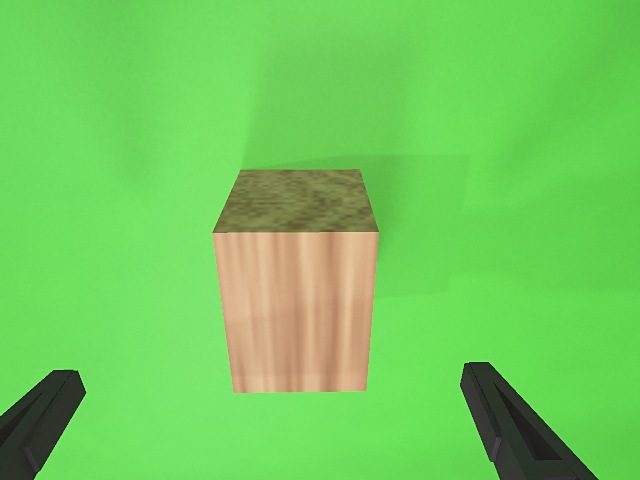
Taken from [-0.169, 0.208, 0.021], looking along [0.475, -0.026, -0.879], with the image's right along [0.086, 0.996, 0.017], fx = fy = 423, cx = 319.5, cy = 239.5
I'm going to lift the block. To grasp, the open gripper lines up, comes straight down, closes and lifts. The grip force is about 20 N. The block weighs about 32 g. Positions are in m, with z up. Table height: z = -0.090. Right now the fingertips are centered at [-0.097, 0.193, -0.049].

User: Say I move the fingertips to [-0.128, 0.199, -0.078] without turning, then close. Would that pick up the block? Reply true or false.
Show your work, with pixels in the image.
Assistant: Open fingertips: [117, 202] and [460, 197]
Their height above the table: 0.012 m
Way in: clear.
The fingers overlap it by 0.025 m from their tips.
Width at the pads: 0.032 m
Once gripped, the pads press on it head-on.
Weight: about 32 g
Center of mass: [300, 274], 0.020 m horizontally from the middle of where it's gripped
The pads can hold that.
Answer: true

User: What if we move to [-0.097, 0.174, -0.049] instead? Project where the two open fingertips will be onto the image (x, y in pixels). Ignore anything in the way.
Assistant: [0, 387] and [378, 380]

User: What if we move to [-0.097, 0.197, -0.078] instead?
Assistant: [145, 302] and [445, 297]

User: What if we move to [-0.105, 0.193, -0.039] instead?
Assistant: [43, 393] and [480, 385]

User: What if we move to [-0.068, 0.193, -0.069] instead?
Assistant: [150, 400] and [436, 394]

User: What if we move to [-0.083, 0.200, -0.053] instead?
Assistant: [138, 409] and [480, 402]
